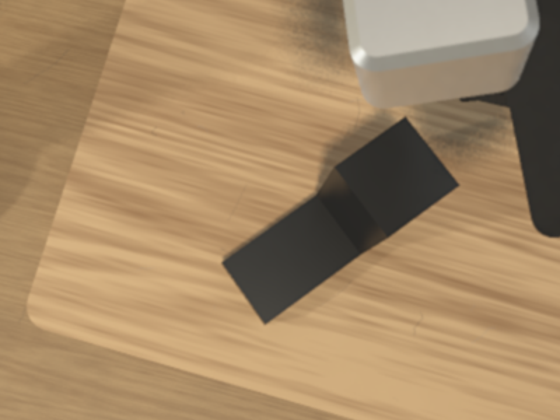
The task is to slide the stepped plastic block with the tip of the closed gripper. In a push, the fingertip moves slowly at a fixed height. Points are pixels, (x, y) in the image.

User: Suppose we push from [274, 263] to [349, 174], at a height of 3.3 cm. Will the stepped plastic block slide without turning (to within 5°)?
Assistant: No
